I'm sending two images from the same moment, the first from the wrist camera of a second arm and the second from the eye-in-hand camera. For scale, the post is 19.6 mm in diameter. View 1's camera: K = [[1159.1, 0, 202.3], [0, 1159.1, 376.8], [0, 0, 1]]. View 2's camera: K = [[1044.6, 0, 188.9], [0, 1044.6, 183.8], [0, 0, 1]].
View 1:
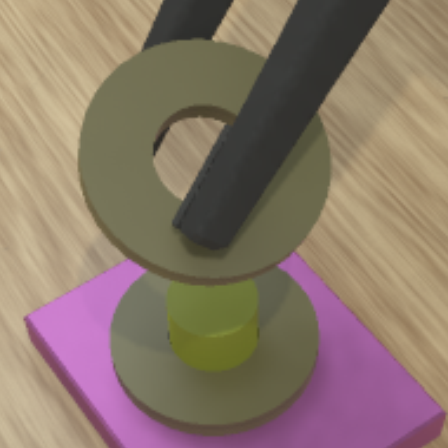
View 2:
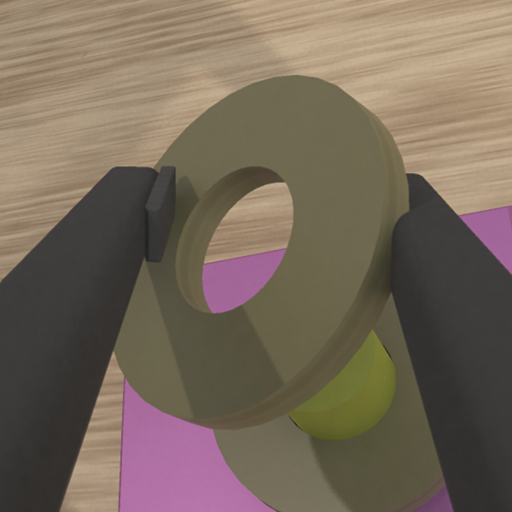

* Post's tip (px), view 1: [212, 298]
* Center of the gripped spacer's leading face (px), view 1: [202, 167]
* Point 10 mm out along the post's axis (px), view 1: [210, 269]
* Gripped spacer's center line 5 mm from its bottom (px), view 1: [207, 156]
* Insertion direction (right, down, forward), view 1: [0.04, 0.52, 0.85]
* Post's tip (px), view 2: [314, 352]
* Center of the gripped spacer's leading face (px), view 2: [258, 253]
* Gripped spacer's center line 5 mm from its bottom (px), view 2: [232, 238]
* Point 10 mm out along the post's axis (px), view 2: [295, 327]
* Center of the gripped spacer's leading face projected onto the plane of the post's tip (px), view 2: [335, 358]
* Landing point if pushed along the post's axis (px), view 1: [209, 284]

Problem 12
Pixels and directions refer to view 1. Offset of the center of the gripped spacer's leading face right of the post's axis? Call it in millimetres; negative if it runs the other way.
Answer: 0

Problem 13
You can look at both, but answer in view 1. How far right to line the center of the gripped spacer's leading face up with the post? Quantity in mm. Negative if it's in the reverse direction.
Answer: 0

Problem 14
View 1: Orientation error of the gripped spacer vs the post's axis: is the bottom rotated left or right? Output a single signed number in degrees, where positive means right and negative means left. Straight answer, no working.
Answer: -11

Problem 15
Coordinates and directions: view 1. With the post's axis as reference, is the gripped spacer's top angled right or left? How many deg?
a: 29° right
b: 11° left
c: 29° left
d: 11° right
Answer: d

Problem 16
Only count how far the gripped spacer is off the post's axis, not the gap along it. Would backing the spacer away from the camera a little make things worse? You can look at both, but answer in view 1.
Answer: Yes

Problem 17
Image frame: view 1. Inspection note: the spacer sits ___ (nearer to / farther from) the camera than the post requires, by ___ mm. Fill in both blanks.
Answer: Farther from, 4 mm

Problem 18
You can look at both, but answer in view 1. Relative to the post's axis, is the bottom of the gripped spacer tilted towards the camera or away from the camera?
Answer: Away

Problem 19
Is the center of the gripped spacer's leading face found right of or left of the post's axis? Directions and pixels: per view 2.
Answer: Right

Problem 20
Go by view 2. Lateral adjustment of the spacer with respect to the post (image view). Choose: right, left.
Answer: Left
